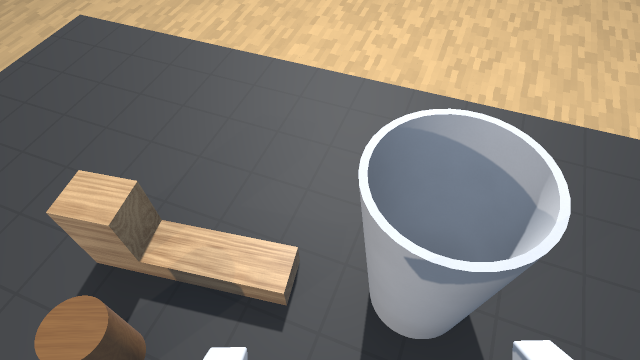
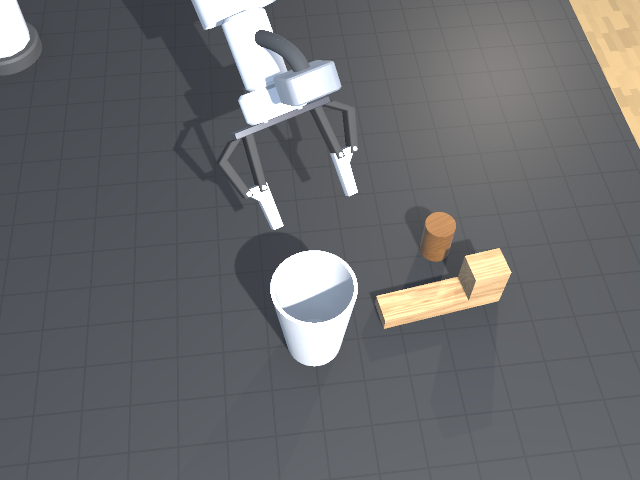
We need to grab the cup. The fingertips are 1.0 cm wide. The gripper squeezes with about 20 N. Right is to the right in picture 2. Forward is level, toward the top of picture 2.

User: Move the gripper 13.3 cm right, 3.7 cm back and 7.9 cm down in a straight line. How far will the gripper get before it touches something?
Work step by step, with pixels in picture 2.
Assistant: Path of the gripper's tip: (315, 210) to (448, 288)
Height above the table: 11.8 cm to 3.9 cm
After 13.1 cm, a finger hits the stepped block at (465, 257).
Answer: About 13.1 cm
